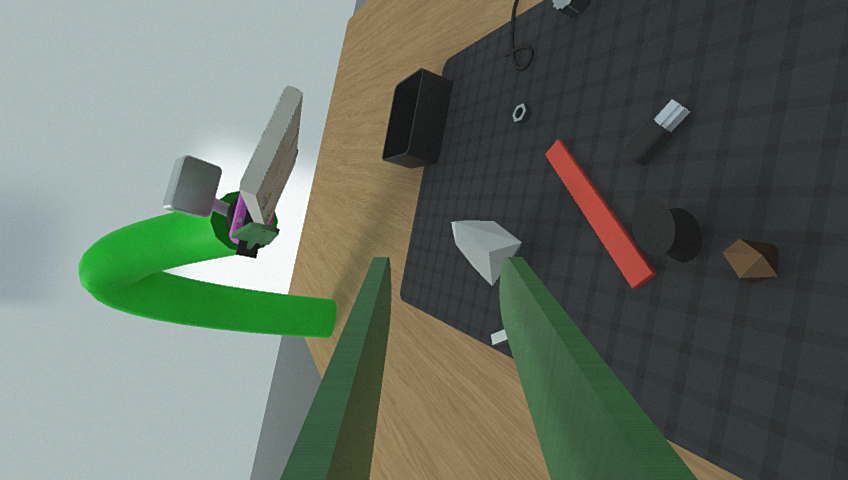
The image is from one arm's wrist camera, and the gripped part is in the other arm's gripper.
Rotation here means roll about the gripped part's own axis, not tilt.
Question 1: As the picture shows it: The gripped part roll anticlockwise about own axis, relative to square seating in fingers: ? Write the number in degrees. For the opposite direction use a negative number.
-10
